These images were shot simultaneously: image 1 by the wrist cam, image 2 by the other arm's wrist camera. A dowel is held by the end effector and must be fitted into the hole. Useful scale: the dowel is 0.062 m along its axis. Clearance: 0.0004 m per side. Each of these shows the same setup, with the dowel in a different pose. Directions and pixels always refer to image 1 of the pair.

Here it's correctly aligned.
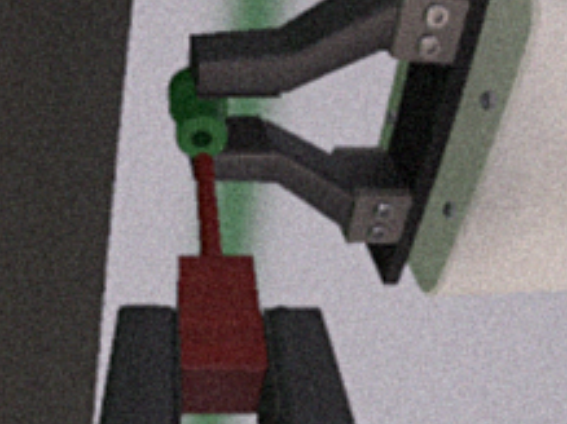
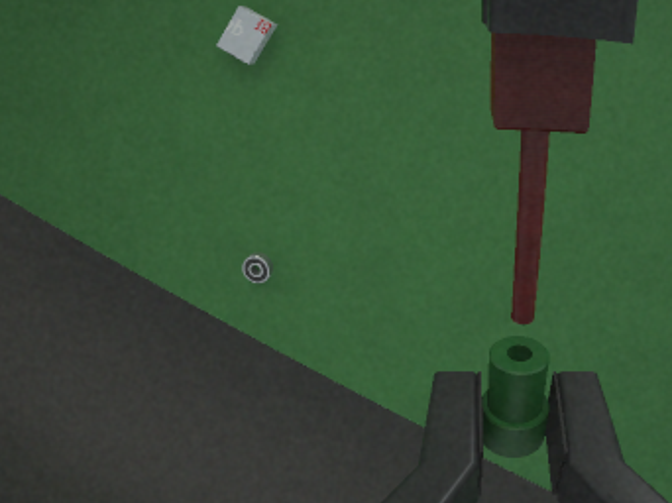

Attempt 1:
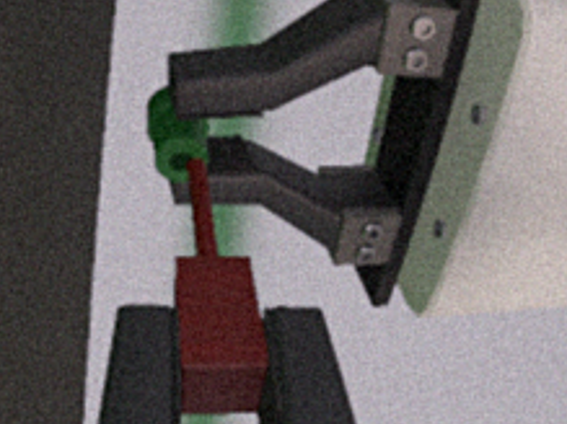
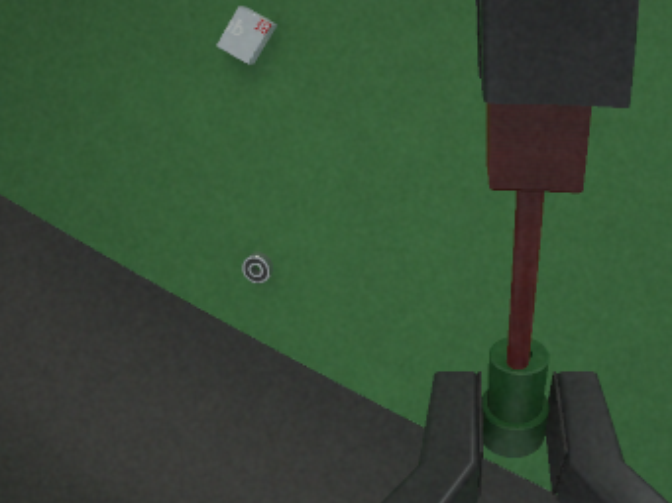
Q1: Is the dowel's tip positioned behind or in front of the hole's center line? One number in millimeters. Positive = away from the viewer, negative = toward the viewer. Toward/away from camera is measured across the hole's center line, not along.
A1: 1.1

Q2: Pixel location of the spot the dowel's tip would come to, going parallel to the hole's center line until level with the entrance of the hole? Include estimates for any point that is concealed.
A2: [196, 164]

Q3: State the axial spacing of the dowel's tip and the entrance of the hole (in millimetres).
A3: 0.3 mm

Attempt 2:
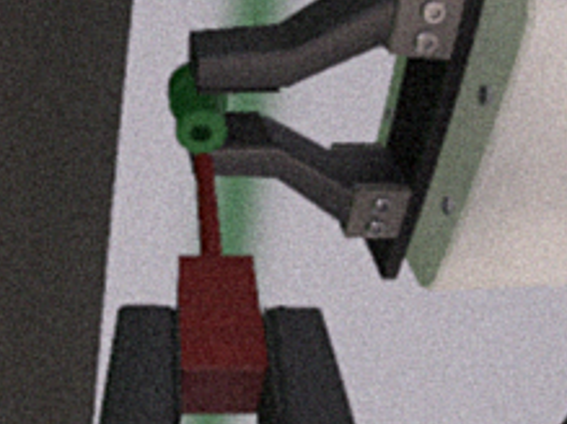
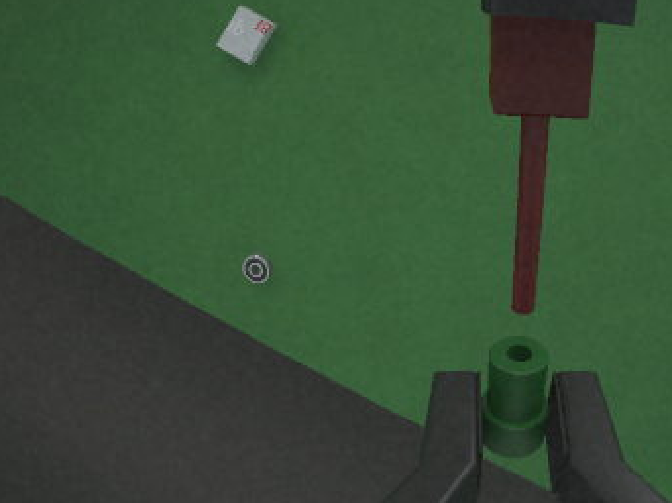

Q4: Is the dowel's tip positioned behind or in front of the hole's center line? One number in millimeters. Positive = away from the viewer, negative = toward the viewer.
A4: 0.1

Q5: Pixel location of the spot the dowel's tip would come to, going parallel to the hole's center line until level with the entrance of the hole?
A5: [200, 134]

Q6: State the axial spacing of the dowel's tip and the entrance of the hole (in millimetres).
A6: 10.6 mm

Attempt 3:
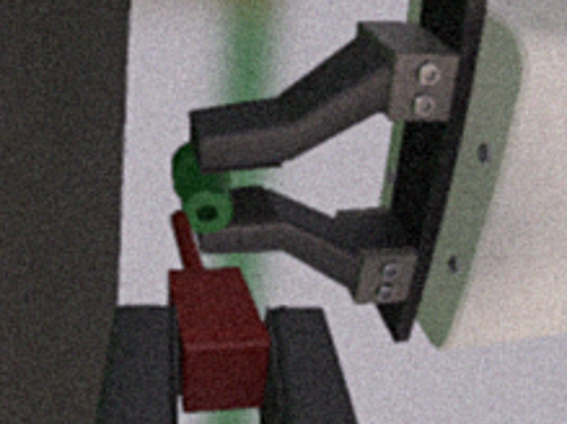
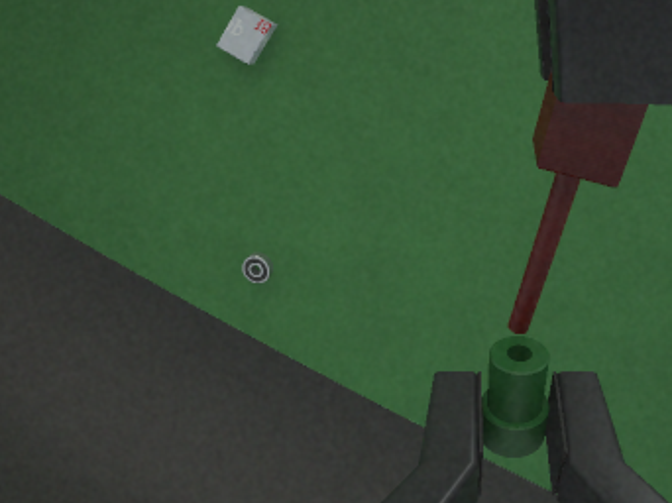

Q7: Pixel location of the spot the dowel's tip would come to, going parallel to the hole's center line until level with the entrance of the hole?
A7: [178, 215]

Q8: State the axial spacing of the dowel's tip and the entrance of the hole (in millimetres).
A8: 1.1 mm

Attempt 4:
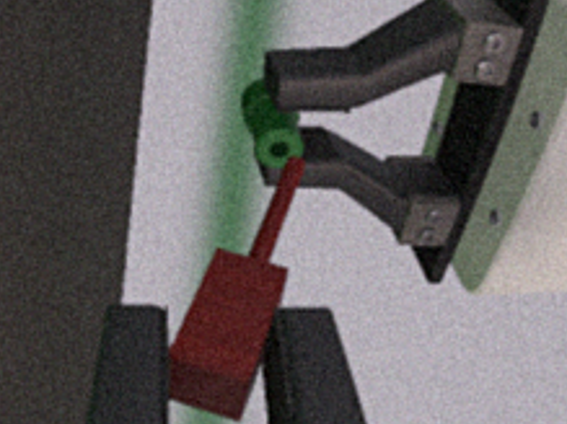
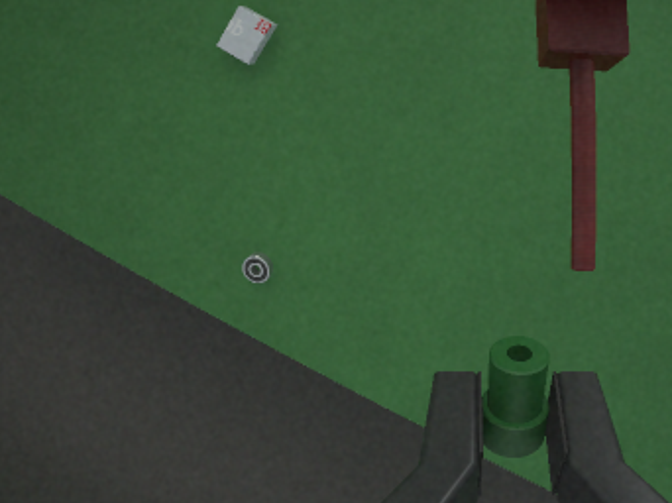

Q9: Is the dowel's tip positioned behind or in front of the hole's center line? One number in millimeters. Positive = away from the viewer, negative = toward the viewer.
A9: -9.7

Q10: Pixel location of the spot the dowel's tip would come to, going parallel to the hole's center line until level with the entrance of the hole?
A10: [283, 116]

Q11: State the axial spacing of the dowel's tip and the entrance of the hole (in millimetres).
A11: 19.2 mm
